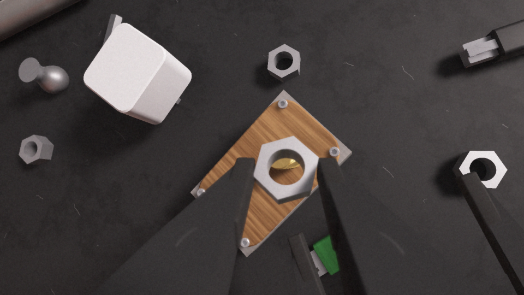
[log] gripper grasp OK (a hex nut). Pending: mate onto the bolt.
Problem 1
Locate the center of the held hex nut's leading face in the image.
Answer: (286, 174)
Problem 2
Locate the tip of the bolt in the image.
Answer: (278, 155)
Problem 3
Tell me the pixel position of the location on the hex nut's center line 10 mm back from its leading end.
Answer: (286, 166)
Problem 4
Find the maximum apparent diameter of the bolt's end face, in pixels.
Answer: 27 px
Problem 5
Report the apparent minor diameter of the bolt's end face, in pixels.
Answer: 26 px
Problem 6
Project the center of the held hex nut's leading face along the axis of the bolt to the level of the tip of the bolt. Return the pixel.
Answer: (294, 173)
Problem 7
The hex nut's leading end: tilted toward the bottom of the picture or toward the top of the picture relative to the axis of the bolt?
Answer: Down
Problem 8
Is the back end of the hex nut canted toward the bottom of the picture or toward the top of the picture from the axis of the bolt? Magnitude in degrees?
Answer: Up, 17 deg
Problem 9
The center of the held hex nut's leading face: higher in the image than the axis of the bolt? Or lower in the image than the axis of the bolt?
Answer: Lower
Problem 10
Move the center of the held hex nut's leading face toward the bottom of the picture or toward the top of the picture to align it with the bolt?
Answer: Up
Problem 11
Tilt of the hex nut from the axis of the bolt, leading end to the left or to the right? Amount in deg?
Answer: Left, 11 deg
